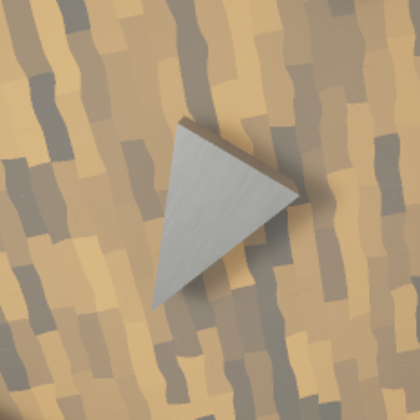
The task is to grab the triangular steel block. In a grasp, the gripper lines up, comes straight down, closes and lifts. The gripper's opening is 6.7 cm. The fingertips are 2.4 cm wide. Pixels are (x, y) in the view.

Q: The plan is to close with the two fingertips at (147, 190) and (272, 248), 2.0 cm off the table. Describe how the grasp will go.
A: It's held firmly, and lifts cleanly.
